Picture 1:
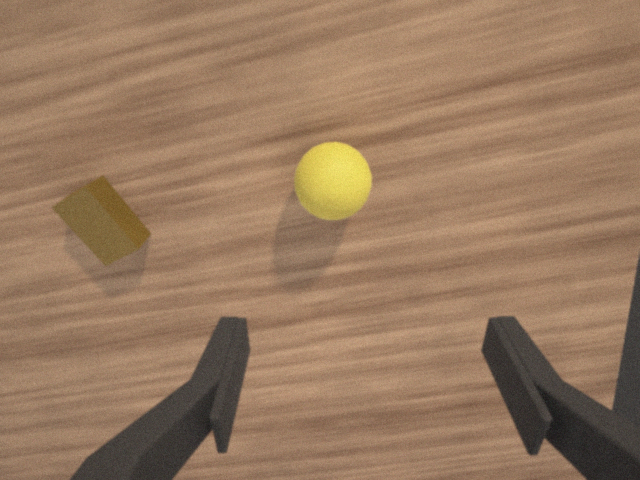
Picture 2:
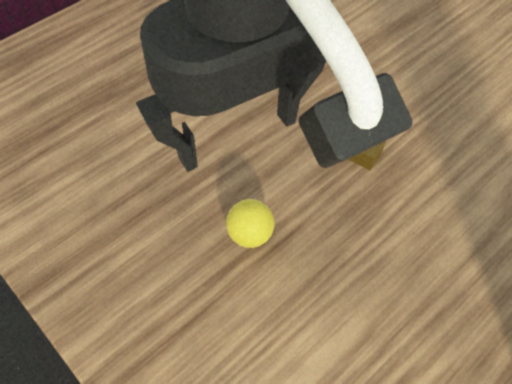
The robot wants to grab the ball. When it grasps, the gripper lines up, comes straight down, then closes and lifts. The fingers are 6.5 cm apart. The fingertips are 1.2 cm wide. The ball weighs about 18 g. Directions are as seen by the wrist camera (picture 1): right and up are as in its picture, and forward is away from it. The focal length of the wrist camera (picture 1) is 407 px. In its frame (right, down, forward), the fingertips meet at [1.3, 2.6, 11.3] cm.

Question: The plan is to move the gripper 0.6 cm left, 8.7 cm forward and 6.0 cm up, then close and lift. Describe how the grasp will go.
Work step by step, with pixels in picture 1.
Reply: Open fingertips: [267, 170] and [399, 169]
Their height above the table: 2.3 cm
Way in: clear.
The fingers overlap it by 1.6 cm from their tips.
Width at the pads: 3.7 cm
Once gripped, the pads press on it about 15° from head-on.
Weight: about 18 g
Center of mass: [332, 181], 0.8 cm horizontally from the middle of where it's gripped
The pads can hold that.
Answer: It's held firmly, and lifts cleanly.
